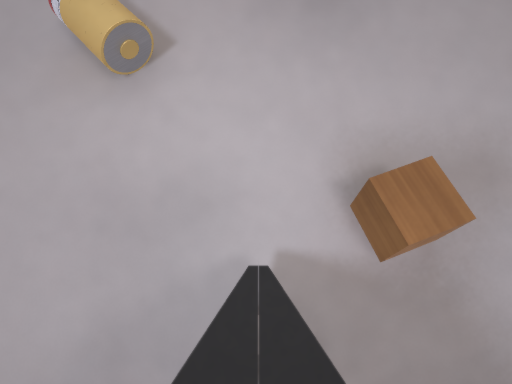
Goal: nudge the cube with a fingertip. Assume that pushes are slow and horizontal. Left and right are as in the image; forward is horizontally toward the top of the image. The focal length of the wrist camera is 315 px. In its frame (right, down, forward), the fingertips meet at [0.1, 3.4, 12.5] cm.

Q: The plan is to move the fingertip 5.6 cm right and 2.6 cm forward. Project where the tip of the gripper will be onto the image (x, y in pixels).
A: [388, 216]

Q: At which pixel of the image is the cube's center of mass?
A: [405, 211]

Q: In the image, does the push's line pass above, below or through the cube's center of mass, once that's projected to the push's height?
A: Through it

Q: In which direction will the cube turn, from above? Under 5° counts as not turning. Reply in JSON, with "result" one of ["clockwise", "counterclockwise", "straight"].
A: {"result": "straight"}
